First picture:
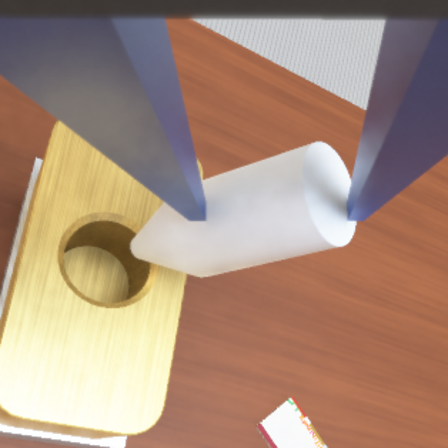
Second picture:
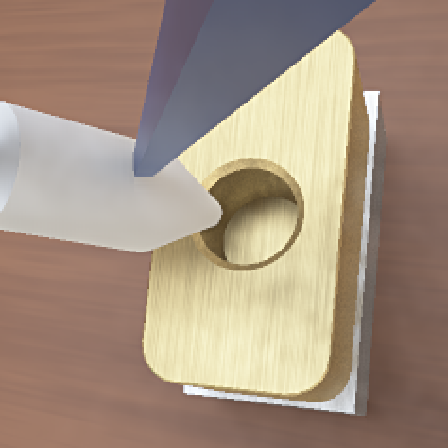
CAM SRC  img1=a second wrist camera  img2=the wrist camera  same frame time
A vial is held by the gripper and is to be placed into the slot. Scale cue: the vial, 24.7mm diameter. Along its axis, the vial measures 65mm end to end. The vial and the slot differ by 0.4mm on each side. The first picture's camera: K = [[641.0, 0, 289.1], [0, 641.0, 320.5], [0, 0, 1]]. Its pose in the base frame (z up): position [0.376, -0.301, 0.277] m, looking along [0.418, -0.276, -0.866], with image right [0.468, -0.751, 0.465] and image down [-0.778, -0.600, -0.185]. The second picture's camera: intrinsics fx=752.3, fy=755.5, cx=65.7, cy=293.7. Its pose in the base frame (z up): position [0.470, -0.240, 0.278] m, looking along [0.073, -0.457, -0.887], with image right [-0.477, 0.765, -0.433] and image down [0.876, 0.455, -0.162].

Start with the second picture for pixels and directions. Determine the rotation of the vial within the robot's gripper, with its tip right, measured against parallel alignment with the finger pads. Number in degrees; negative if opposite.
55
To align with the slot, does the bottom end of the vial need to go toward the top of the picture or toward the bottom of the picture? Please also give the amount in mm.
up, 1.7 mm
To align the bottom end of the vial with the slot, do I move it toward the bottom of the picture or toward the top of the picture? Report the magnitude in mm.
up, 1.7 mm
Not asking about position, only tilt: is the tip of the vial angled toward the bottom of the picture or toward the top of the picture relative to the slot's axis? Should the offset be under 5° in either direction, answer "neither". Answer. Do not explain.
neither
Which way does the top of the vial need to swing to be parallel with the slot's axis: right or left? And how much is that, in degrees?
right, 28°
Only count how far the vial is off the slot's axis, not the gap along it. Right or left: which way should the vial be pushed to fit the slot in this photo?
It should be pushed to the right.
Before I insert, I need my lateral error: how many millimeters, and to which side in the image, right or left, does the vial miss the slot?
6.0 mm, left
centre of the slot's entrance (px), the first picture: (109, 259)
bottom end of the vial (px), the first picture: (138, 248)
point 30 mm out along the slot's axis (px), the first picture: (136, 228)
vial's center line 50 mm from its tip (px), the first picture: (280, 208)
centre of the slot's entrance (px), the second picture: (244, 213)
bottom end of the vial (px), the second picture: (212, 213)
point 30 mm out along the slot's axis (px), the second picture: (214, 178)
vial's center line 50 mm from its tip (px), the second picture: (46, 177)
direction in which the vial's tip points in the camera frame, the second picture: [0.81, 0.09, 0.59]
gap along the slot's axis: 9.3 mm
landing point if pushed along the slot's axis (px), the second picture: (221, 223)
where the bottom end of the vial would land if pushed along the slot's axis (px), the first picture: (130, 256)
